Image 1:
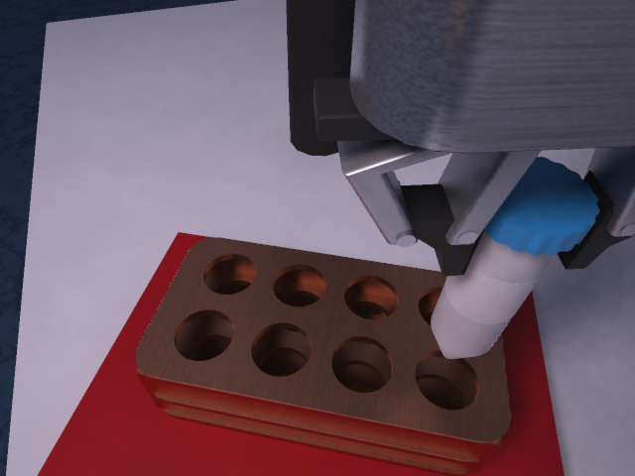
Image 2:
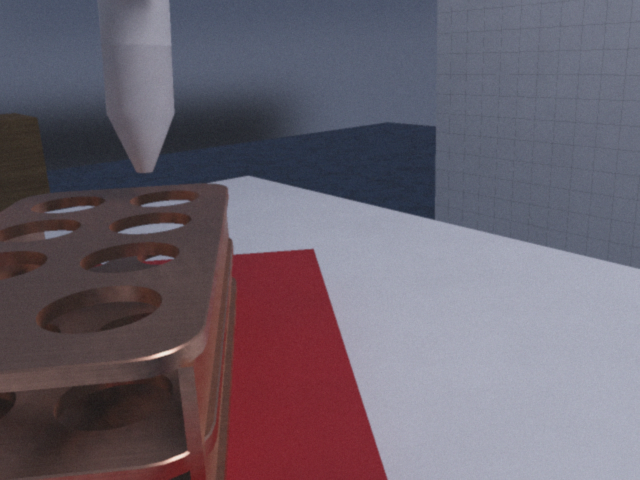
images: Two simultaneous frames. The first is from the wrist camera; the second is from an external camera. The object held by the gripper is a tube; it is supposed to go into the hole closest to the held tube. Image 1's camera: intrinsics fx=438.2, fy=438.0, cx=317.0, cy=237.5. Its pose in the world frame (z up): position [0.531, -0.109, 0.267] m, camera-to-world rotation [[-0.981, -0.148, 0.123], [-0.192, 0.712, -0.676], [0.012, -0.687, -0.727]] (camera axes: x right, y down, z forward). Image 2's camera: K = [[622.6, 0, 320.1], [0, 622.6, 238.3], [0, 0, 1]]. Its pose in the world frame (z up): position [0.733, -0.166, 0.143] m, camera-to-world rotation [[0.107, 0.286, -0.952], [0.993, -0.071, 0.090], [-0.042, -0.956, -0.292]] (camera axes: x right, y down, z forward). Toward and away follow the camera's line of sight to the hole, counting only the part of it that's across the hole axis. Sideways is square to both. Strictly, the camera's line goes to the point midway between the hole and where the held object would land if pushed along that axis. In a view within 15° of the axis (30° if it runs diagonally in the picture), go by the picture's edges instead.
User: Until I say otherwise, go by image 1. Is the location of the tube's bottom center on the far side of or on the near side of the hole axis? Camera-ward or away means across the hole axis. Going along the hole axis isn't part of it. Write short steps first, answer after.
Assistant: Image 1: bottom at [449, 352], hole at [446, 378]
Image 2: bottom at [144, 171], hole at [165, 198]
Let g be the gap along the axis, d the offset away from image 1's camera, and s the offset to the right in image 1
s ≈ -3.6 mm
In image 1 it looks 10.0 mm out along the axis: 0.5 g + 0.86 d + 0.02 s = 10.0
In image 2 it looks 10.8 mm out along the axis: 0.98 g + 0.11 d + 0.18 s = 10.8
Solving: g = 11.1 mm, d = 5.3 mm
Answer: Far side

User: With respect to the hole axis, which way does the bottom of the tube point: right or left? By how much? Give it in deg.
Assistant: Left, 2°
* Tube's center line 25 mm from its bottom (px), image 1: [465, 322]
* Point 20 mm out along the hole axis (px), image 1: [458, 355]
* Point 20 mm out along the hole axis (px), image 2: [158, 146]
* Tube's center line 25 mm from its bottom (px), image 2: [140, 104]
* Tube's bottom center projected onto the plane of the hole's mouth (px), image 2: [148, 200]
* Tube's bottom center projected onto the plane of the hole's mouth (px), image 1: [443, 365]

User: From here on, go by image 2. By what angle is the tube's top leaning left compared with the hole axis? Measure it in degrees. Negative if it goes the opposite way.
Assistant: -3

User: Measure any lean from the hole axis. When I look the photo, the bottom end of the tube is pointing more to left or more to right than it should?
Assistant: left
